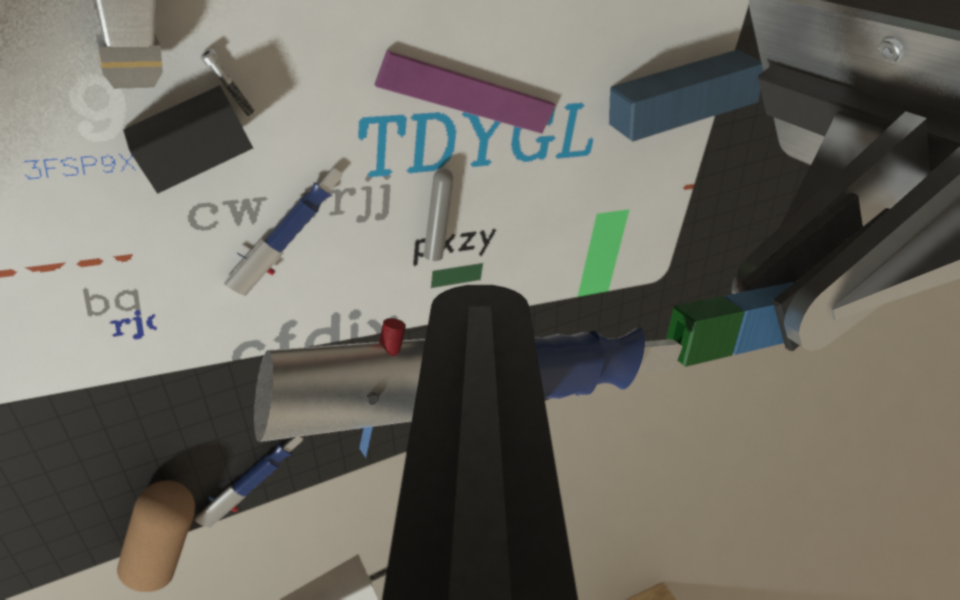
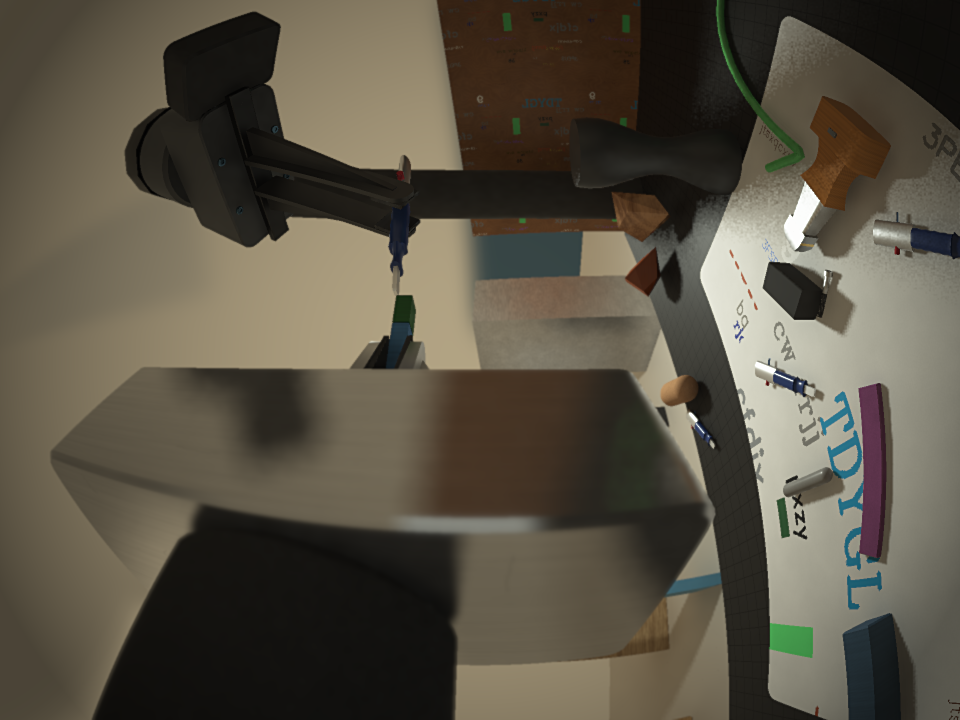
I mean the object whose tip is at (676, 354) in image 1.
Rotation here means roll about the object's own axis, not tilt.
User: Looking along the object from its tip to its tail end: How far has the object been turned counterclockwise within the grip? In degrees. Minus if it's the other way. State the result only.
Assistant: 5

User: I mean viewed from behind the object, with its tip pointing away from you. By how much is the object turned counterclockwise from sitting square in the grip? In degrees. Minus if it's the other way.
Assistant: -5
